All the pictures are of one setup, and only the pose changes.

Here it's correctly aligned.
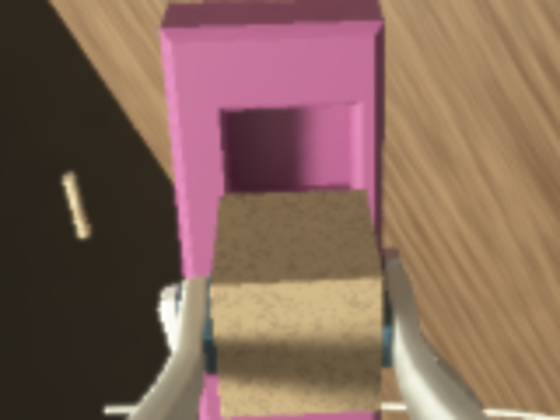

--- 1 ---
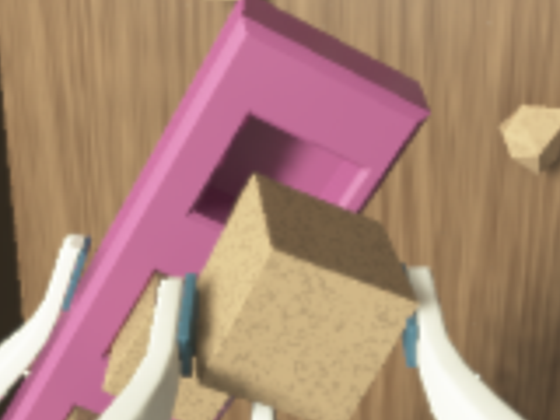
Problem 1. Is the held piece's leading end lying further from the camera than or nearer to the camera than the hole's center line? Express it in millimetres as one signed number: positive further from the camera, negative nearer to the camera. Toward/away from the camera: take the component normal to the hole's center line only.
-6

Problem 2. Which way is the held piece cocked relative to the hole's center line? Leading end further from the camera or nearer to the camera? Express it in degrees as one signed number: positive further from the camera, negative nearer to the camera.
4

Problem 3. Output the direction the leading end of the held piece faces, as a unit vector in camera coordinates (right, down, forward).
[-0.16, -0.36, 0.92]

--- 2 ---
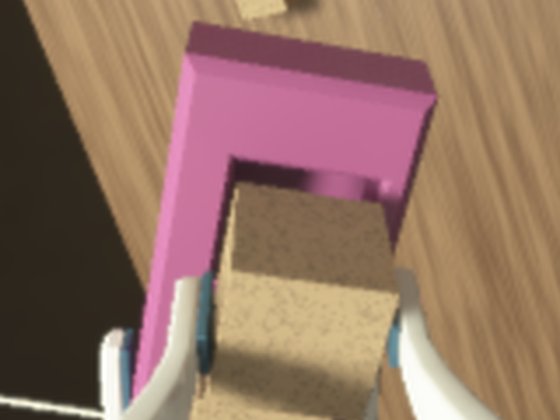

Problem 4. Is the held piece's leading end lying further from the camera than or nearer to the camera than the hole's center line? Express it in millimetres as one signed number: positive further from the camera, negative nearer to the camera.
0

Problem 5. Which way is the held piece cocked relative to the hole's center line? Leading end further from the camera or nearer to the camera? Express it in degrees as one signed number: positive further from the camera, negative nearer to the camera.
0

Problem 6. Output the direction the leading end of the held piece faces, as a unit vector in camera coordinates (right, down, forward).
[-0.04, -0.42, 0.90]

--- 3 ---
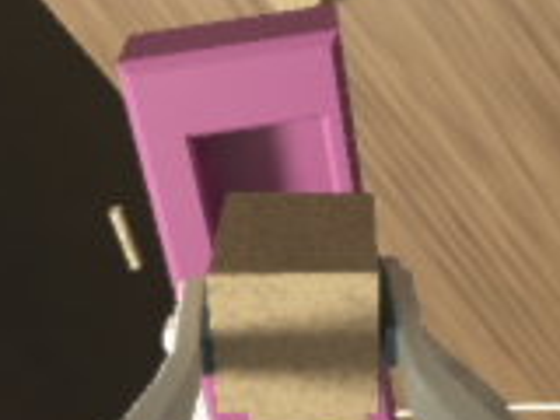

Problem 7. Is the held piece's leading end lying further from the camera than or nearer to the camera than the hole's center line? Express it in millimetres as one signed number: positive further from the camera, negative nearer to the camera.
-2

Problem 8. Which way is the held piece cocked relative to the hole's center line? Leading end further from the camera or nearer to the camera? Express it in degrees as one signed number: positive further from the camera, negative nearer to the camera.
2

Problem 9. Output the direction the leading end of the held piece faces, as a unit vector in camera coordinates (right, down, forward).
[0.03, -0.38, 0.93]

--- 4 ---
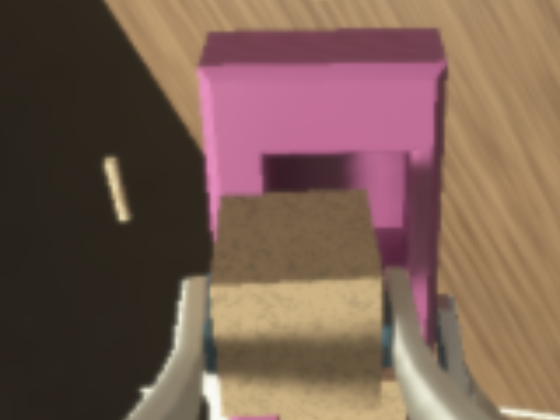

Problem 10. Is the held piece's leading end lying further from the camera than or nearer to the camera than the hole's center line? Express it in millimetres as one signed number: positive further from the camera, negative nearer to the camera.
-1

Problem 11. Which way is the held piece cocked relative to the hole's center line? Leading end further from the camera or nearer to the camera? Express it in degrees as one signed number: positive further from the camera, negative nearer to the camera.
2

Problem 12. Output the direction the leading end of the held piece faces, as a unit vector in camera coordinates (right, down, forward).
[-0.04, -0.42, 0.90]
